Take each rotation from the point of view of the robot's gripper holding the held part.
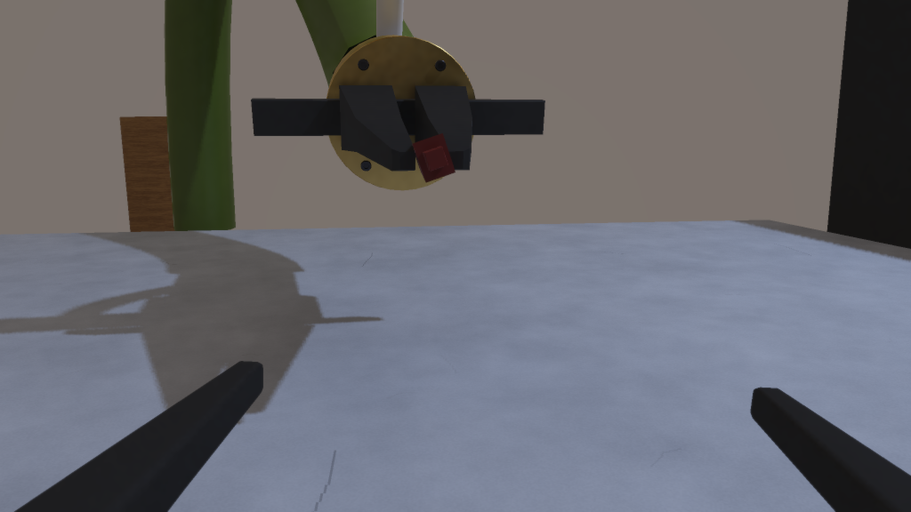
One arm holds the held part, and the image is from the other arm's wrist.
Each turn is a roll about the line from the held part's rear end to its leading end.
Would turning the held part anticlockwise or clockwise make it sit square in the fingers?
anticlockwise
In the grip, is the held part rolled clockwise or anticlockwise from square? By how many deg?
18° clockwise
